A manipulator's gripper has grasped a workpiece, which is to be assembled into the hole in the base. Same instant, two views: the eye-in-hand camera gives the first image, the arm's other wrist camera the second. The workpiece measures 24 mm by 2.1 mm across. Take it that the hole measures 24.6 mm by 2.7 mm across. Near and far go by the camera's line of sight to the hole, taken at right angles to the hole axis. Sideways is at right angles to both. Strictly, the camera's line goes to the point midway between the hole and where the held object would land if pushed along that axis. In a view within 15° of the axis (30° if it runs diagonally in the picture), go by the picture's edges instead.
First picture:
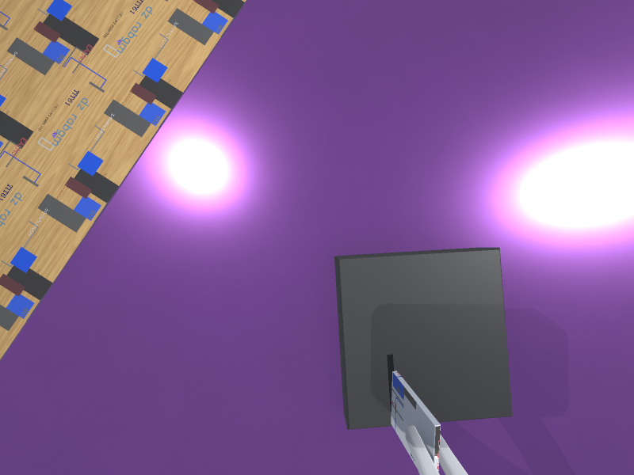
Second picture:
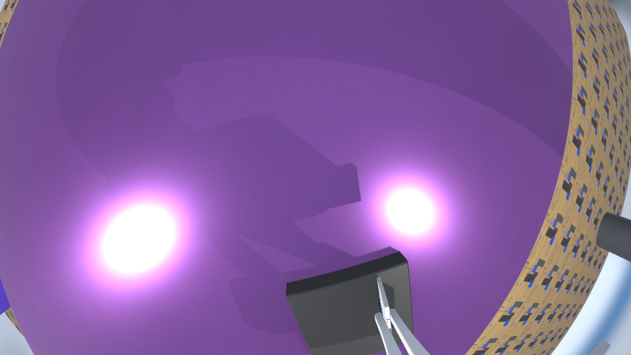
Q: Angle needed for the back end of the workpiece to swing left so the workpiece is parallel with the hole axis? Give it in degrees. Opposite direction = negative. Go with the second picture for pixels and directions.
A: -6
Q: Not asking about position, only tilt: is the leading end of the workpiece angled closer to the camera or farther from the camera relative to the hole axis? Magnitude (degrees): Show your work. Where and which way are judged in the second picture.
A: If it were straight, the workpiece would be seen about 41° from end-on
It's seen about 32° from end-on
Its back end leans 41 - 32 = 9° closer to the camera, so its leading end points farther from the camera
=> Farther, 9 degrees
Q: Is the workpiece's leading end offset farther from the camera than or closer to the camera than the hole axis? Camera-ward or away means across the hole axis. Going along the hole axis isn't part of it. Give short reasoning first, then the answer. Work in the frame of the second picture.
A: The second picture: leading end at (381, 294), hole at (380, 297)
The first picture: leading end at (393, 397), hole at (391, 382)
Let g be the gap along the axis, d the offset away from the second picture's camera, and s the offset to the right in the second picture
s ≈ 1.3 mm
In the second picture it looks -1.5 mm out along the axis: 0.67 g + 0.74 d = -1.5
In the first picture it looks 5.0 mm out along the axis: 0.48 g - 0.85 d - 0.23 s = 5.0
Solving: g = 2.9 mm, d = -4.6 mm
=> Closer
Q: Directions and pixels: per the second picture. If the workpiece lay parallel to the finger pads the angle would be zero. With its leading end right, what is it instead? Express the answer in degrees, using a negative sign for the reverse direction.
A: 9
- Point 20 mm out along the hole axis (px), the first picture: (406, 407)
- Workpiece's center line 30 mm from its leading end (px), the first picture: (433, 454)
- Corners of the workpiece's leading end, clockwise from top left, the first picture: (392, 371), (396, 370), (395, 422), (390, 423)
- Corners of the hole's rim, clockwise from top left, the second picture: (375, 282), (379, 281), (384, 310), (380, 311)
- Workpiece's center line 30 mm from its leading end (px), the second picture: (388, 323)
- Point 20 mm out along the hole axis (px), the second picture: (390, 317)
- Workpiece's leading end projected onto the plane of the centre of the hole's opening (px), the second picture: (379, 291)
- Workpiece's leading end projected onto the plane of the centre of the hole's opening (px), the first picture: (391, 393)
